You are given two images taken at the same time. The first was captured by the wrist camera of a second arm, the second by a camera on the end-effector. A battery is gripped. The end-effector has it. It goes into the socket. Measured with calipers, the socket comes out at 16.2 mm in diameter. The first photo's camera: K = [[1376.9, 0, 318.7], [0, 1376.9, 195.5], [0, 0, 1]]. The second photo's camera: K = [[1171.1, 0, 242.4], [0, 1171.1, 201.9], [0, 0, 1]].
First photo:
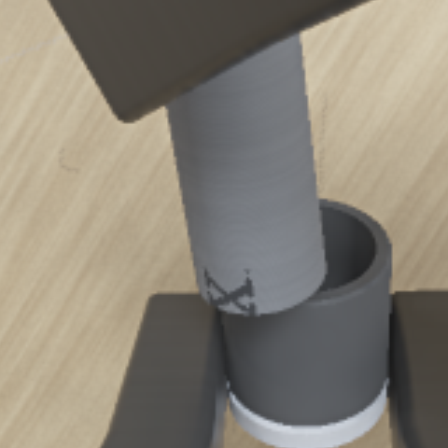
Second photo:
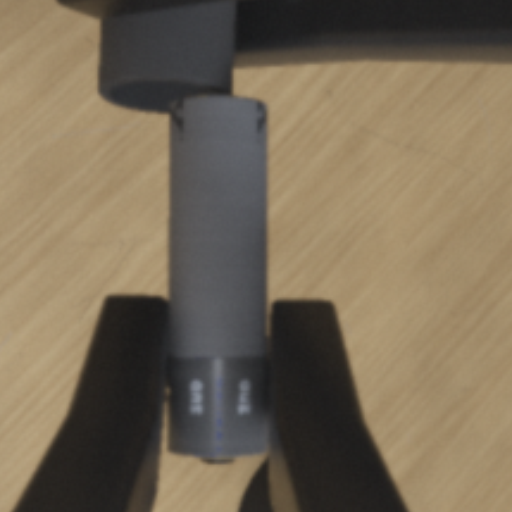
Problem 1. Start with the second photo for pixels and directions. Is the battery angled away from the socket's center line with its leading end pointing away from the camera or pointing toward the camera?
Toward

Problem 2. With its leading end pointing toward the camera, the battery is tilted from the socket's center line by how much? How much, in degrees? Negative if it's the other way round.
5

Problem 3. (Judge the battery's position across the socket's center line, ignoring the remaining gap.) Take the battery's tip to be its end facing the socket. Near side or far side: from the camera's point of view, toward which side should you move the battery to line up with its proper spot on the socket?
Far side

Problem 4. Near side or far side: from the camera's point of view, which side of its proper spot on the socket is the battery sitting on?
Near side
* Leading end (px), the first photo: (261, 276)
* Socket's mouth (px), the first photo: (305, 246)
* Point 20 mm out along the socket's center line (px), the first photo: (304, 98)
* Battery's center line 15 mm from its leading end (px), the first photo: (245, 161)
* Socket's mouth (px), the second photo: (165, 97)
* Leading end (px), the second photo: (218, 103)
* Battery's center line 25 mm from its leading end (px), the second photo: (218, 275)
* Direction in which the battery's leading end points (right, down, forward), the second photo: [0.00, -1.00, 0.10]
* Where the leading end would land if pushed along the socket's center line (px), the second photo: (218, 97)
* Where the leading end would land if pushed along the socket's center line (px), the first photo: (261, 281)

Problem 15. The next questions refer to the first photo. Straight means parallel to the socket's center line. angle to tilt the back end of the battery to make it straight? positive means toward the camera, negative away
+3°

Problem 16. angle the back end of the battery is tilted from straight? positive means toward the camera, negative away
-3°

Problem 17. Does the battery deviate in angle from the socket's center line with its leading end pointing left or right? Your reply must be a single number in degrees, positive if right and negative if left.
5

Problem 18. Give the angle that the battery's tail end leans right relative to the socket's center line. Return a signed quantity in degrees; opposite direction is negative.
-5
